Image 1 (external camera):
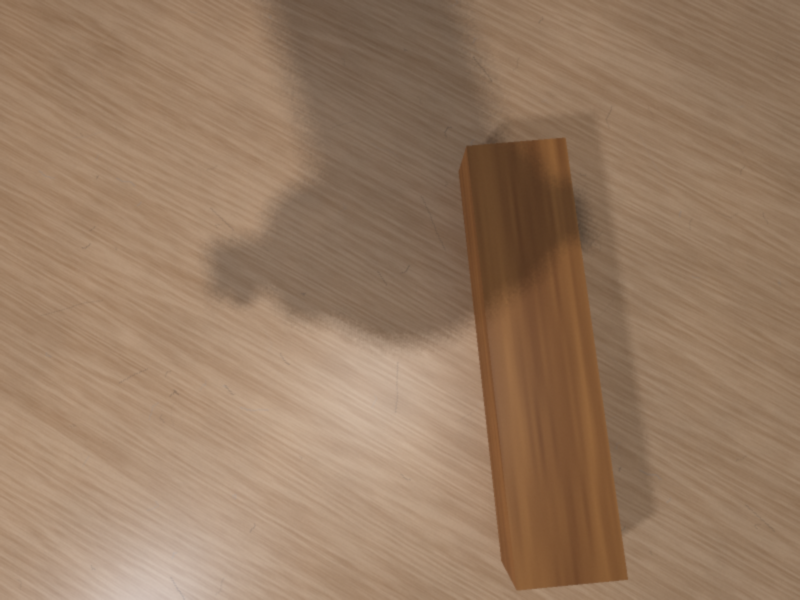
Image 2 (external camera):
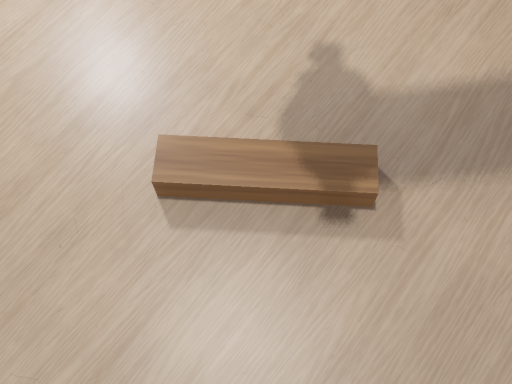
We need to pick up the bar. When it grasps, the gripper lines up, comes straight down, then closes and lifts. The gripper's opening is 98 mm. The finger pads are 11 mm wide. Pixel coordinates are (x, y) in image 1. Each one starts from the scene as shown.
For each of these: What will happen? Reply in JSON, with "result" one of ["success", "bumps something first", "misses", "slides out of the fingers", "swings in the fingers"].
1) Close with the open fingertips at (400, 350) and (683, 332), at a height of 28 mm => {"result": "misses"}
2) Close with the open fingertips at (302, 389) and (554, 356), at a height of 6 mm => {"result": "bumps something first"}
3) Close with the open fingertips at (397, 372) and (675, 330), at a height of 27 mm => {"result": "misses"}
